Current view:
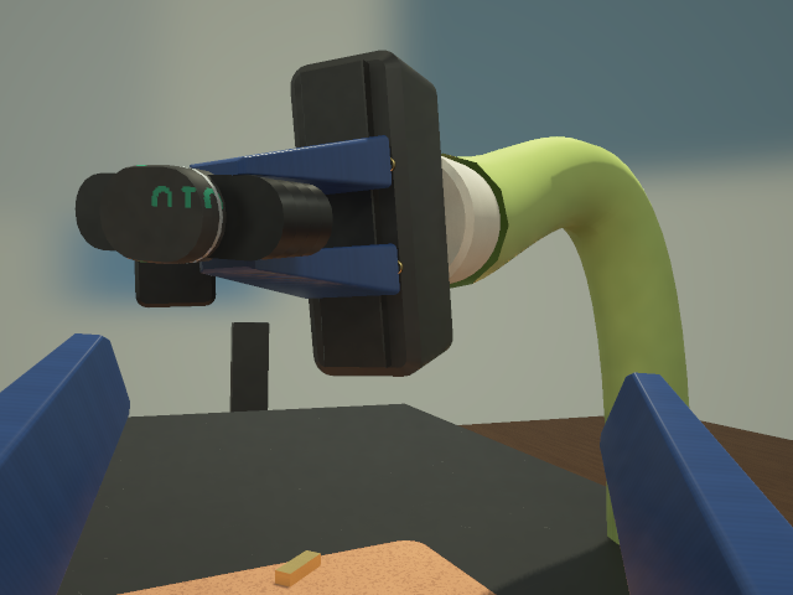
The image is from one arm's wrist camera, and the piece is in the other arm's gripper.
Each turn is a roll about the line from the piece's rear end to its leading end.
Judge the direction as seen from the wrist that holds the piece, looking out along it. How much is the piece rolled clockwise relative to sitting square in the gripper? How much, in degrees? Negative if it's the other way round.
-7
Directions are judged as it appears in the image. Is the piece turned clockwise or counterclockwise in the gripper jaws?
clockwise
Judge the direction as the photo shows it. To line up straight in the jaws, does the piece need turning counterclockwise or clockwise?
counterclockwise
